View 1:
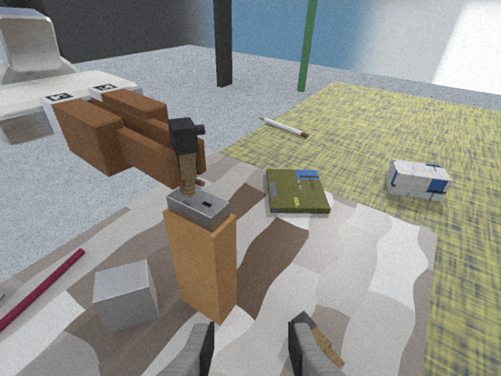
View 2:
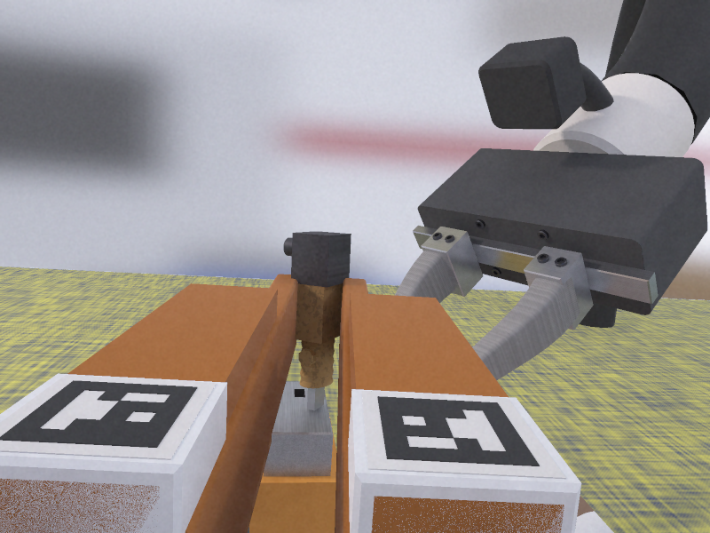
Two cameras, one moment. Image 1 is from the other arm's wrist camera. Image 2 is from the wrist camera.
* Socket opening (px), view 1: (206, 204)
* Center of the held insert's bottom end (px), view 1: (188, 201)
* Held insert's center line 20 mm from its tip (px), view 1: (186, 172)
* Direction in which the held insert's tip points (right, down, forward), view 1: [-0.08, 0.79, 0.60]
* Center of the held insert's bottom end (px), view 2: (315, 407)
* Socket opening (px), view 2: (299, 393)
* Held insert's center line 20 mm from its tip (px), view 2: (318, 335)
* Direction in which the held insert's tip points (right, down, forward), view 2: [-0.05, 0.99, 0.12]
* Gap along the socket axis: 0.3 mm
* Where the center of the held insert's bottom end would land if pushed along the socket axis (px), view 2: (315, 408)
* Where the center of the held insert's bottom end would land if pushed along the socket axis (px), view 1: (188, 201)
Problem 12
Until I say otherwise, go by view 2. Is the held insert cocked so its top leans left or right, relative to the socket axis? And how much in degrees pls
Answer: 1.1 degrees left
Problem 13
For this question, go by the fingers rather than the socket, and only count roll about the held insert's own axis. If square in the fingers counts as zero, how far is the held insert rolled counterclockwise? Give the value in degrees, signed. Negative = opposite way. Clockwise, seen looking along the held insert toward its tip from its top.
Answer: -26.3
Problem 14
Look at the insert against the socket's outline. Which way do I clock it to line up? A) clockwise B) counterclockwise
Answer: B
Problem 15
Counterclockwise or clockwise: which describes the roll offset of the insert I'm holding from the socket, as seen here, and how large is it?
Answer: Clockwise, 32.5°.
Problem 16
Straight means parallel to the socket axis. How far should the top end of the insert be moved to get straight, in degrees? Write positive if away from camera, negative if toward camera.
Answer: -2.6°
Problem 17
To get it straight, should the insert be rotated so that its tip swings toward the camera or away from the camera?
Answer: Away from the camera
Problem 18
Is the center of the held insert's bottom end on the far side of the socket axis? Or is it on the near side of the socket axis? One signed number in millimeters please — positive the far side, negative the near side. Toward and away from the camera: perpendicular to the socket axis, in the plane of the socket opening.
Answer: -9.9
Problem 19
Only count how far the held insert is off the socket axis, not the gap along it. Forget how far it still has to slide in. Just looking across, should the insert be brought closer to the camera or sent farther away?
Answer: farther away
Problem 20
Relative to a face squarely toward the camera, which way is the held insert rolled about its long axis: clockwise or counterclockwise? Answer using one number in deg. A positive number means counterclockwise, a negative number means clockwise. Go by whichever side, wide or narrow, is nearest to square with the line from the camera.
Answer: -28.1
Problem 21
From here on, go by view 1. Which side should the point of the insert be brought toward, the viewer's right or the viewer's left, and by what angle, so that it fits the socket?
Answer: The viewer's right, 2.5°
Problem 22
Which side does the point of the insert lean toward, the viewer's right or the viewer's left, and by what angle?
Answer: The viewer's left, 2.5°
